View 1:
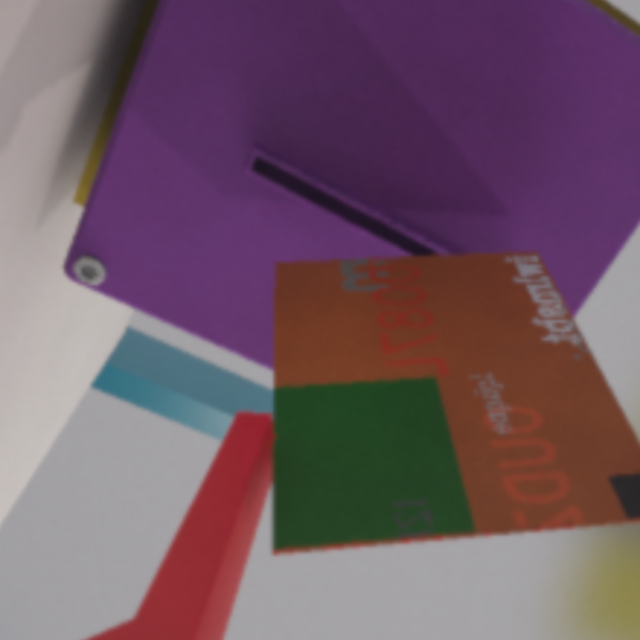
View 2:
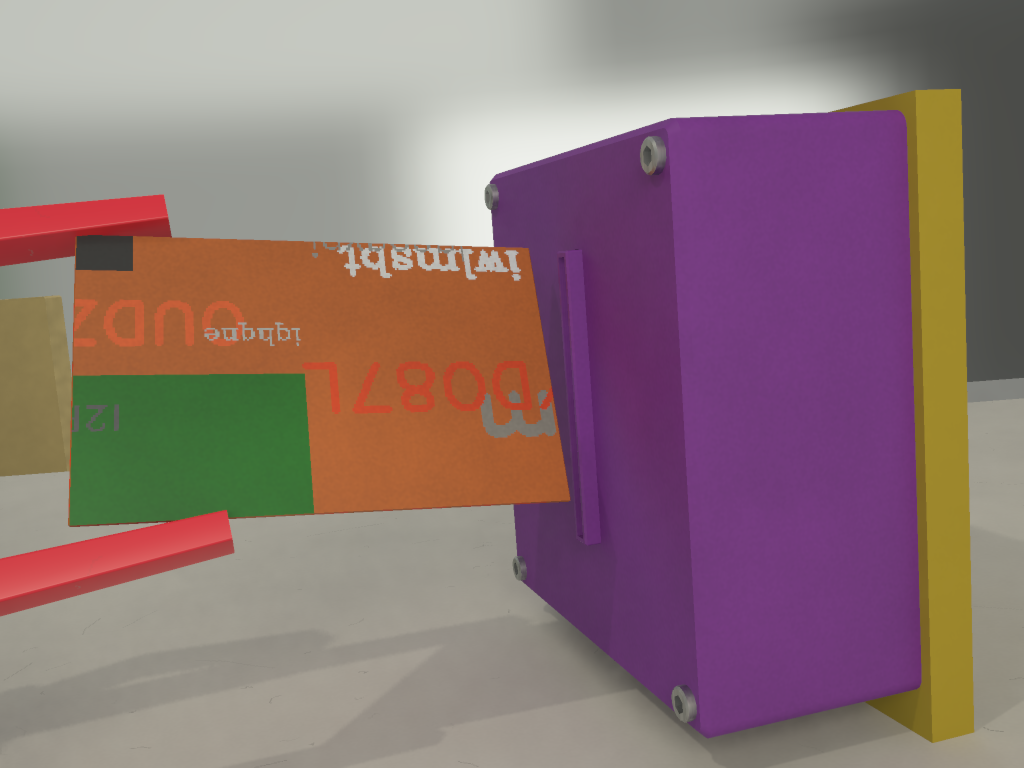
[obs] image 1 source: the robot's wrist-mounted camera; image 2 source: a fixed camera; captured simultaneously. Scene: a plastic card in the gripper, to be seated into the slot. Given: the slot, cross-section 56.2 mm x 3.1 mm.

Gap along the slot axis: 4.6 mm

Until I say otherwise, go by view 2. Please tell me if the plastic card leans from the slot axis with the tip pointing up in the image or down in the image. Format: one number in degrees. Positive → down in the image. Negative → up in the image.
5

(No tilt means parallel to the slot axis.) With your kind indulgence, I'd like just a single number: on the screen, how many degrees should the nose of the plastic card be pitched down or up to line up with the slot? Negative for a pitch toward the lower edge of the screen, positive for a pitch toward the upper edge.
+5°
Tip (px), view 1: (408, 257)
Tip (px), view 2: (548, 368)
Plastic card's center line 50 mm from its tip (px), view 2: (288, 370)

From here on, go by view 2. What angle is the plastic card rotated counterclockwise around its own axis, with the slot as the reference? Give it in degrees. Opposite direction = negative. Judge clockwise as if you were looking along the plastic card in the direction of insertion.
29

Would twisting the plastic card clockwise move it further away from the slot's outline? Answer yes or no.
No
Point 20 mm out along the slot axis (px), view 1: (381, 267)

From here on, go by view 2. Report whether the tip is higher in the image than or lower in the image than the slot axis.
Higher

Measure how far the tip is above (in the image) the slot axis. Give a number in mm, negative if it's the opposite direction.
6.6
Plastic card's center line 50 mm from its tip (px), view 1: (443, 388)
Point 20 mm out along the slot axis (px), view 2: (474, 411)
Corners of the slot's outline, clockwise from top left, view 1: (256, 155), (500, 285), (492, 297), (250, 169)
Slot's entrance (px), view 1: (381, 230)

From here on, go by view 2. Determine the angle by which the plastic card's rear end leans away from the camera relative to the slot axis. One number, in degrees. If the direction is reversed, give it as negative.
-1

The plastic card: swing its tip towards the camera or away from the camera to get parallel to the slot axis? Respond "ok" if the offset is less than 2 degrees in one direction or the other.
ok
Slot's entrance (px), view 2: (570, 399)
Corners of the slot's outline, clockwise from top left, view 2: (558, 257), (564, 257), (583, 539), (577, 535)
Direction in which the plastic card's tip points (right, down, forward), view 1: [-0.16, -0.60, 0.78]
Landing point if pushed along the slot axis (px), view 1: (407, 249)
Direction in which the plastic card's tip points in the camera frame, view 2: [0.95, -0.01, 0.31]
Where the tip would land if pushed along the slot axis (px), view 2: (570, 366)

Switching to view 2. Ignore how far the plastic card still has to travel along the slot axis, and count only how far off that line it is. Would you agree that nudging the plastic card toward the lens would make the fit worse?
Yes

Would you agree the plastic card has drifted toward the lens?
Yes
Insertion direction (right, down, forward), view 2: [0.95, -0.11, 0.30]

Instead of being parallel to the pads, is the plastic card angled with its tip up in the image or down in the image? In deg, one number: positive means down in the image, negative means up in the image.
9

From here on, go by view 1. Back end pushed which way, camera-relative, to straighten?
Toward the camera.

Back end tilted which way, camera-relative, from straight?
Away from the camera.
